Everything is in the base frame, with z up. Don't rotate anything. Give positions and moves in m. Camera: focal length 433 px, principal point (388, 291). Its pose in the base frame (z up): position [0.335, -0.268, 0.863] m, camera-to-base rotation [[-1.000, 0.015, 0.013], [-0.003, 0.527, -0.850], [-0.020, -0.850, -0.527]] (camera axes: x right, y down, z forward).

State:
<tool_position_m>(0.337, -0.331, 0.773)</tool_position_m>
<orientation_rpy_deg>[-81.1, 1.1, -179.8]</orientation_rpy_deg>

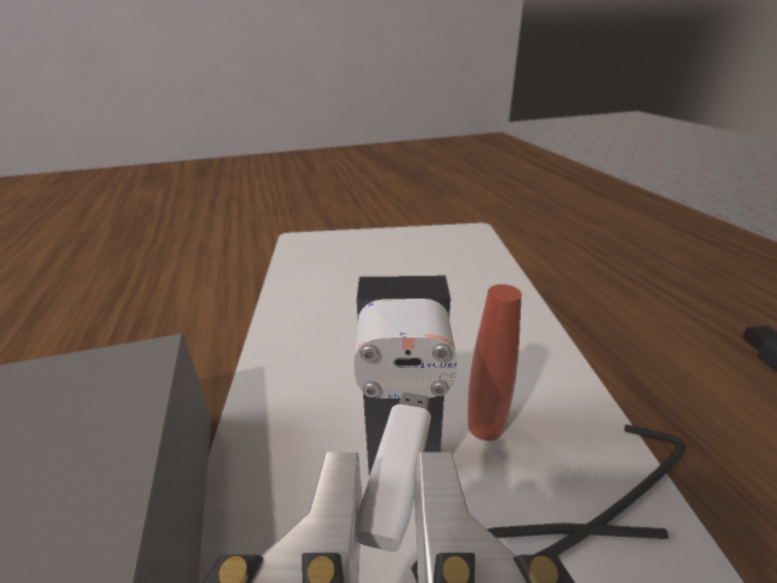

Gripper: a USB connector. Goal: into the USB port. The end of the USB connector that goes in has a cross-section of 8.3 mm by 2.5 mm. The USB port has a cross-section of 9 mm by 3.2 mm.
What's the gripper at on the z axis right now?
0.773
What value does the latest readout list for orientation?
[-81.1, 1.1, -179.8]
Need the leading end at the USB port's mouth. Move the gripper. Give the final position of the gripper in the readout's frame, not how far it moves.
(0.339, -0.350, 0.770)
